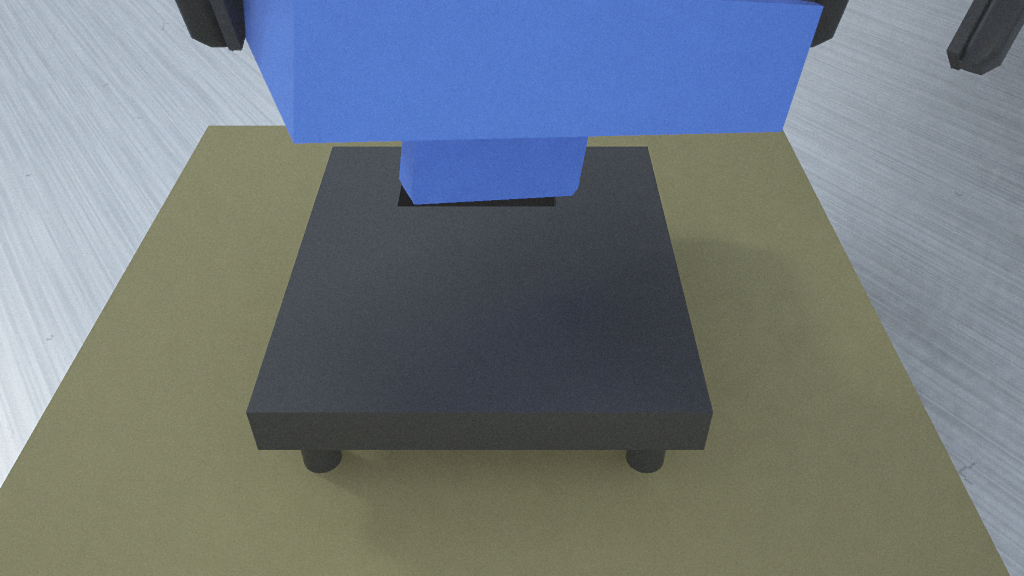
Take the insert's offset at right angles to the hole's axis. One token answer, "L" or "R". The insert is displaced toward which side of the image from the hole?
R

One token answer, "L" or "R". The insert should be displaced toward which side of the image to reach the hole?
L

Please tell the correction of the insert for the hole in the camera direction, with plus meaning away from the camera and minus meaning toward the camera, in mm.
+14.4 mm

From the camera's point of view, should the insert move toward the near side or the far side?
Toward the far side.

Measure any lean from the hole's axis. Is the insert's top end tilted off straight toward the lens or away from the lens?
Away from the lens, 8 degrees.

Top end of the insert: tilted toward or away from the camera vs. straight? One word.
away

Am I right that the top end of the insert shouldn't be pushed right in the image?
Yes

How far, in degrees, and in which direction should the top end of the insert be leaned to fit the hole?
8° to the left

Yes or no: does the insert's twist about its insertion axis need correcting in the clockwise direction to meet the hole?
Yes

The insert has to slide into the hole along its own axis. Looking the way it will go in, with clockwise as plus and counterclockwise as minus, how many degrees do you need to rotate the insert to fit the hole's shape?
+22°
